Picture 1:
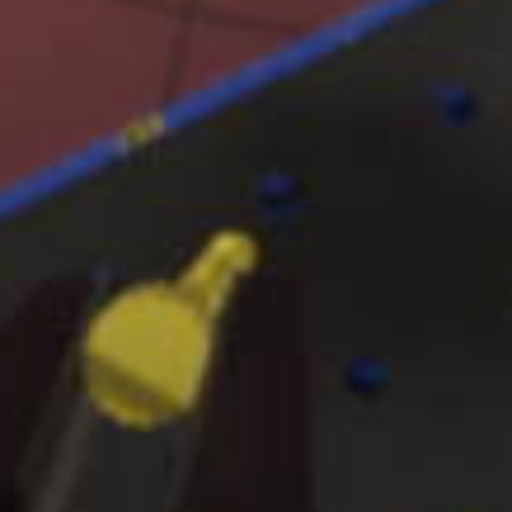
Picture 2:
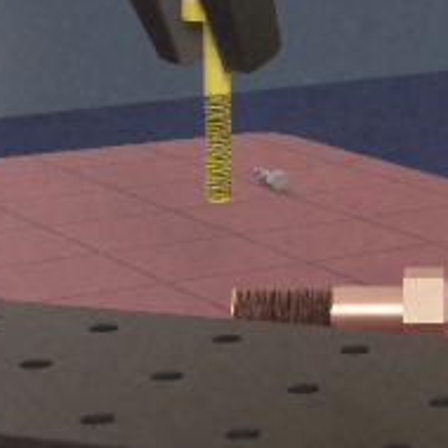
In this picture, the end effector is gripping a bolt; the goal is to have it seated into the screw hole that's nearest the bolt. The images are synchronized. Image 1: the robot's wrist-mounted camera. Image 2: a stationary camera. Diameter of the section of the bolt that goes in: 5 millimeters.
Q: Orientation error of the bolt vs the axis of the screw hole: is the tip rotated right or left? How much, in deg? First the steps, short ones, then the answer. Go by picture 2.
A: Tip at (219, 199)
20 mm back along its center line: (217, 95)
If it were straight, that would be at (218, 95)
The difference has a component of 0.7 px left
At about 5.36 px/mm, that's 0.7 / 5.36 = 0.1 mm
Its rear end leans asin(0.1 / 20) = 0° that way
Answer: 0 deg
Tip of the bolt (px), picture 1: (232, 254)
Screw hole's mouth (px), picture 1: (279, 198)
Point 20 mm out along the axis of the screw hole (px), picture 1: (250, 233)
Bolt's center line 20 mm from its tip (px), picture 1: (193, 302)
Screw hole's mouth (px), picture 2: (226, 338)
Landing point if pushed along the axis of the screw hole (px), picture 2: (221, 338)
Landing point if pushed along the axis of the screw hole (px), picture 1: (273, 203)

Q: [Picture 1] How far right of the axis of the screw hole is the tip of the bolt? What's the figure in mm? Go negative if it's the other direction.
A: -0.7
